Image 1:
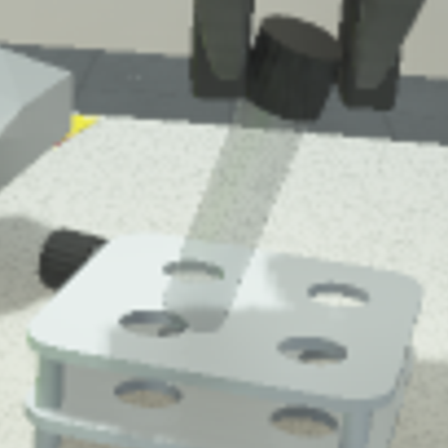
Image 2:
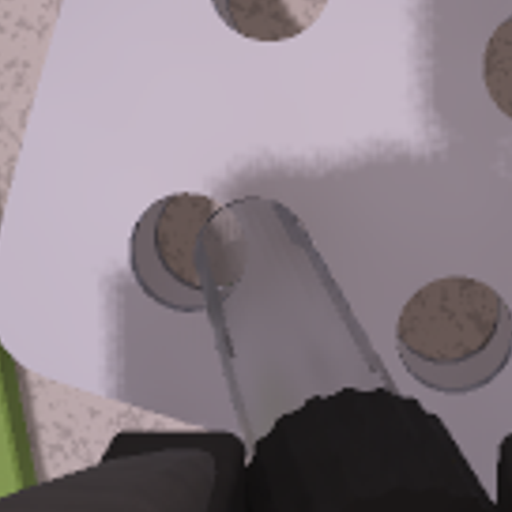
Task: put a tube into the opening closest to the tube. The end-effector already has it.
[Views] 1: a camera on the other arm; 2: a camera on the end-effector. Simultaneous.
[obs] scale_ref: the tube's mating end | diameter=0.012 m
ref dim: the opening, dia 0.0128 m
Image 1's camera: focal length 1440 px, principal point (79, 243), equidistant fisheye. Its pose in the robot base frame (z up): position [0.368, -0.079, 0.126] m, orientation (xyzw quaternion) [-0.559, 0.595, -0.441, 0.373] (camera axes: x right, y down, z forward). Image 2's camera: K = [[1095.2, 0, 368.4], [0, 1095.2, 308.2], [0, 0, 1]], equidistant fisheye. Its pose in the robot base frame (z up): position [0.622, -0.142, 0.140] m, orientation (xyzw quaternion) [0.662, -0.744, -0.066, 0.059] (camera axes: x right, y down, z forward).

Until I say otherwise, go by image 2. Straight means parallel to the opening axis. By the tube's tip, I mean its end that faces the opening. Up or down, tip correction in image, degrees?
Down 13°
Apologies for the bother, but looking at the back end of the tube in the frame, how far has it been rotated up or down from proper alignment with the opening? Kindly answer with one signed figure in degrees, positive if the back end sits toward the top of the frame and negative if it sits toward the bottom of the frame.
-13°
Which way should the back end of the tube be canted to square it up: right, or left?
It should be canted left.
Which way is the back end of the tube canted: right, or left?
It's canted right.
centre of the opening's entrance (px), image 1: (153, 322)
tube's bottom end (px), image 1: (191, 314)
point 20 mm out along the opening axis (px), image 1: (160, 218)
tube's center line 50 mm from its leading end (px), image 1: (287, 78)
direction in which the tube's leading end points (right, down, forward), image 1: [-0.28, 0.80, 0.53]
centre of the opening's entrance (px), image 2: (187, 252)
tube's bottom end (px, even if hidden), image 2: (250, 249)
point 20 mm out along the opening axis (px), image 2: (150, 281)
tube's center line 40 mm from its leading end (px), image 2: (331, 441)
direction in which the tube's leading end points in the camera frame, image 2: [-0.24, -0.39, 0.89]
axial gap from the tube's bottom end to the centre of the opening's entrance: 1.9 mm
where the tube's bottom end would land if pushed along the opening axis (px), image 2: (252, 247)
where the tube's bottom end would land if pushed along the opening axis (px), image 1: (190, 323)
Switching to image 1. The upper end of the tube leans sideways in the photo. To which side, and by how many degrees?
Right, 15°
